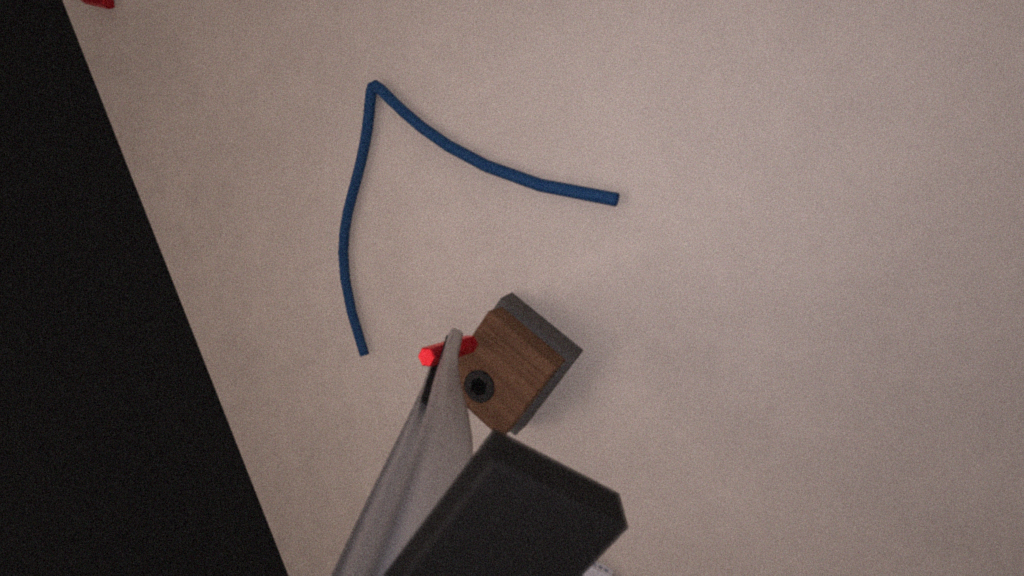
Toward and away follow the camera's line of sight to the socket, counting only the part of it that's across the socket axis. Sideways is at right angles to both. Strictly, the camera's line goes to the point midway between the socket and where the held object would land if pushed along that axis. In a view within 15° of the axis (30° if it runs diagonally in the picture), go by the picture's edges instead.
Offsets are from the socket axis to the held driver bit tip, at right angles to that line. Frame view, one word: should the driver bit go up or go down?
down
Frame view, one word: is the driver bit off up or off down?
up
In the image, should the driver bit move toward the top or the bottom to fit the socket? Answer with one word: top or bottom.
bottom
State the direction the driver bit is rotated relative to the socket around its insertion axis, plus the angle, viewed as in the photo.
clockwise, 23°
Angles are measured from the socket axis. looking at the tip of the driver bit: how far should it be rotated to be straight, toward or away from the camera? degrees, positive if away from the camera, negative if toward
+2°
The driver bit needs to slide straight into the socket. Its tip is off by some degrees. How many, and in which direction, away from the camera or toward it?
2 degrees, toward the camera.
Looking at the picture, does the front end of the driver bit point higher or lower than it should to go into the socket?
lower
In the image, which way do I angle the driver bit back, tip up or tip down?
Tip up
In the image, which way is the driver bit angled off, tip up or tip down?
Tip down
